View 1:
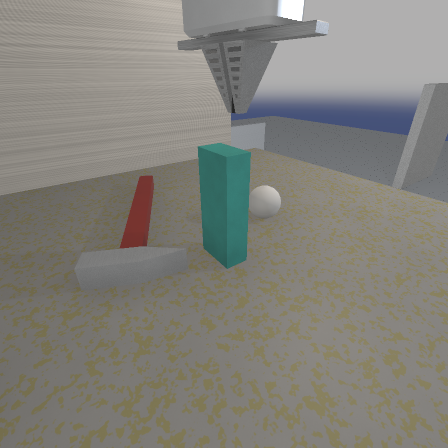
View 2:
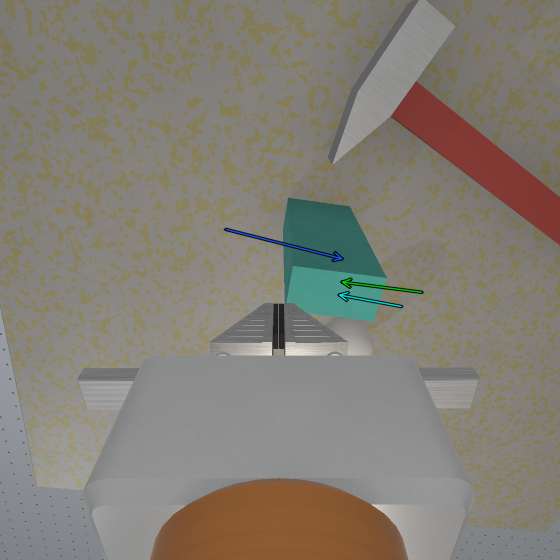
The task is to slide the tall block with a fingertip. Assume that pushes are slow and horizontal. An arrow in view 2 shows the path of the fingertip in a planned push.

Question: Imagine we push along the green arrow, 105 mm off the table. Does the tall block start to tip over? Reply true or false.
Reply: true

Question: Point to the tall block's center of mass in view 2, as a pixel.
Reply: [323, 248]
